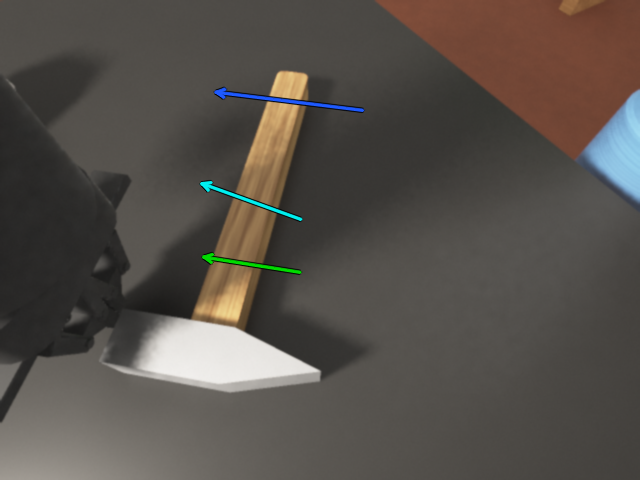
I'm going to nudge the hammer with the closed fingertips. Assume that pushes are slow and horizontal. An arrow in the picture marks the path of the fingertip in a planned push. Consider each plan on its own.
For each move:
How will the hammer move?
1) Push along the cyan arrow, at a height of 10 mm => It slides, and turns counterclockwise by about 35° (seen from above).
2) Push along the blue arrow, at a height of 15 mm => It slides, and turns counterclockwise by about 25° (seen from above).
